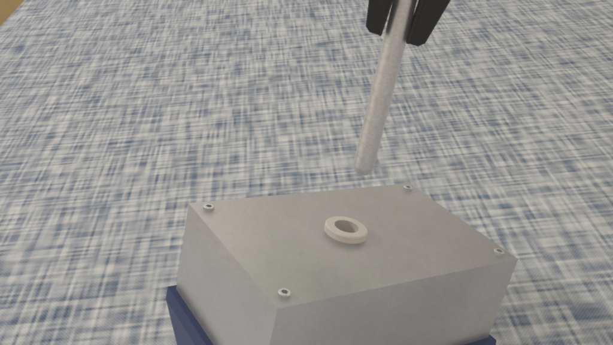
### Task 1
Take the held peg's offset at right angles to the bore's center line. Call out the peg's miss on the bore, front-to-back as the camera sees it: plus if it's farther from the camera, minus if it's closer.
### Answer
+2 mm

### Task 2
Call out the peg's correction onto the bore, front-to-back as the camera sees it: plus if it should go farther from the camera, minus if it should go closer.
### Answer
-2 mm

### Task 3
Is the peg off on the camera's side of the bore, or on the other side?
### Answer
the other side
